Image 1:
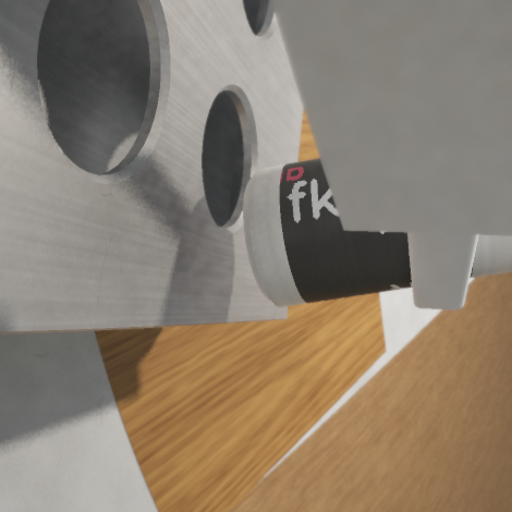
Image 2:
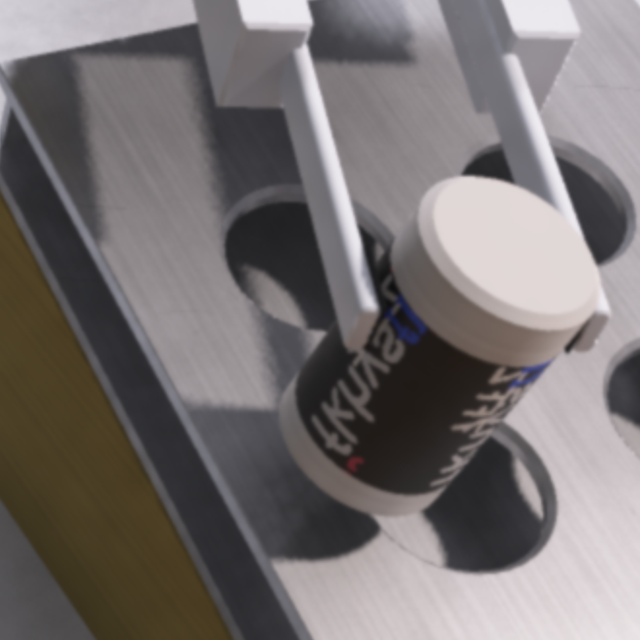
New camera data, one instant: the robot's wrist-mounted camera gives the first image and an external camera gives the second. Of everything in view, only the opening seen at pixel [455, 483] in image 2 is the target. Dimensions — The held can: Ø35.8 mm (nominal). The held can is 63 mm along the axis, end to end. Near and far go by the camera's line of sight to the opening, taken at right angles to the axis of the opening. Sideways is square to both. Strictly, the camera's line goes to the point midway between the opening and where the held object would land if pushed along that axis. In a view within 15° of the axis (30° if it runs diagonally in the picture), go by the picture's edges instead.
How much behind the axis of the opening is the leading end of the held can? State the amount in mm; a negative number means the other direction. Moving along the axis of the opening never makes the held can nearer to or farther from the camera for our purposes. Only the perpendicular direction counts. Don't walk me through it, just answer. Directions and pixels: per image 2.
-14
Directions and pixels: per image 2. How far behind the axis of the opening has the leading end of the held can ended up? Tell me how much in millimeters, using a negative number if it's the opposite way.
-14
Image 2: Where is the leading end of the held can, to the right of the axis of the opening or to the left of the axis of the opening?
left
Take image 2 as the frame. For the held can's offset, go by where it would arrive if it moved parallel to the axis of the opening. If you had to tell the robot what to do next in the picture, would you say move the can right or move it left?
I'd say move it right.
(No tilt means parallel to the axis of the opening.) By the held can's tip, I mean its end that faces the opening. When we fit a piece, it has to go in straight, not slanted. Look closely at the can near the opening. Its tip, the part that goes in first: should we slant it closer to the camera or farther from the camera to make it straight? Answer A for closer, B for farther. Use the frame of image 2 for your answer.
B
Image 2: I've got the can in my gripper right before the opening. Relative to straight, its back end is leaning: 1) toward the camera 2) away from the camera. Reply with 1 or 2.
2
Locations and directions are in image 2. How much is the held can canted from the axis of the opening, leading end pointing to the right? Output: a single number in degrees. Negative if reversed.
-8
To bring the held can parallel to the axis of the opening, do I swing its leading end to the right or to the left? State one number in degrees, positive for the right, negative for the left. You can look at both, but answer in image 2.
8
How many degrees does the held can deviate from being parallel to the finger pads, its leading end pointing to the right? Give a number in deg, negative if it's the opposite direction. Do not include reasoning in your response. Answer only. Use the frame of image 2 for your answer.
-11
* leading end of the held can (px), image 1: [263, 239]
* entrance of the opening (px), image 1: [233, 159]
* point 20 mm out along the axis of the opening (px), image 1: [300, 158]
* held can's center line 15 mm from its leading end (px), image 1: [319, 230]
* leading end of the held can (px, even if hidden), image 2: [357, 446]
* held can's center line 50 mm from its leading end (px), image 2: [478, 290]
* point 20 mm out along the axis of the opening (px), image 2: [485, 429]
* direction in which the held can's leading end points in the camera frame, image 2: [-0.29, 0.67, 0.69]
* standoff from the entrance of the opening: 14 mm
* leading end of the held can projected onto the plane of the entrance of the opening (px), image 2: [339, 483]
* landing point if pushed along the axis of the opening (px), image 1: [215, 237]
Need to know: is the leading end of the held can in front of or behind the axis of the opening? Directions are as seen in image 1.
in front
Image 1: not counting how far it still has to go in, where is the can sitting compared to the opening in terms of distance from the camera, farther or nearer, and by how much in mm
nearer, 12 mm
